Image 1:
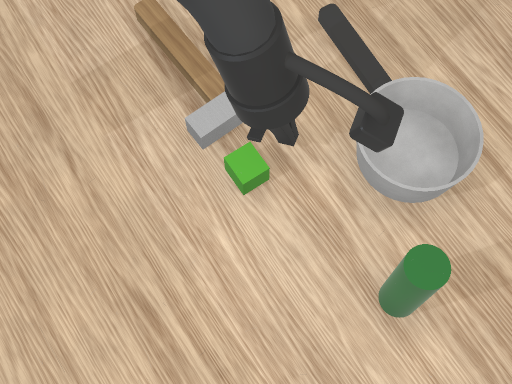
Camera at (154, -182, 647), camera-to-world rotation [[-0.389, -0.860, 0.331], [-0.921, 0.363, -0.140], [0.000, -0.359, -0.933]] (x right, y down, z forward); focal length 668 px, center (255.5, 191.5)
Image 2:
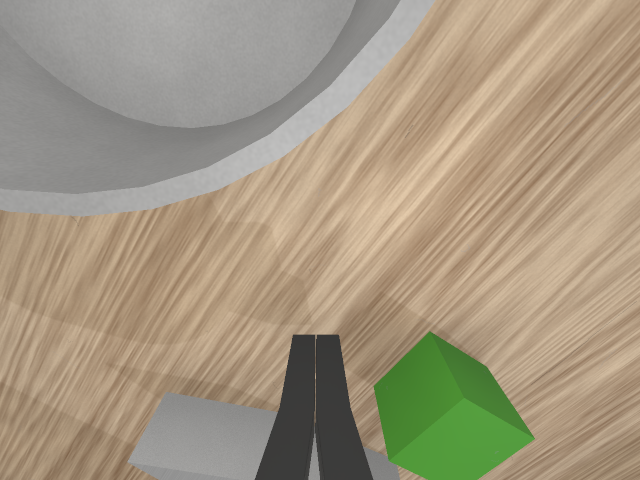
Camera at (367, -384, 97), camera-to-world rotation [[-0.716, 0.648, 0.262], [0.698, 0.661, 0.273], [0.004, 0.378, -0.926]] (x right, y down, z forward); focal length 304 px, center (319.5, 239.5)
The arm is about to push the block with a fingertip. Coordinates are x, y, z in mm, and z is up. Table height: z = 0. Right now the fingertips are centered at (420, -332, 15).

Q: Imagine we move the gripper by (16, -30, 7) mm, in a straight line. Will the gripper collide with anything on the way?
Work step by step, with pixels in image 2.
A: Path of the gripper's tip: (315, 349) to (209, 340)
Height above the table: 15 mm to 22 mm
Nothing is in the way.
Answer: No.

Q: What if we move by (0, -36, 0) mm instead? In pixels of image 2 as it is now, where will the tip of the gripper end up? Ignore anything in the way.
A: (234, 284)

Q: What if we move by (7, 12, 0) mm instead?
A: (324, 380)

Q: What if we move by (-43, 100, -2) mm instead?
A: (565, 427)
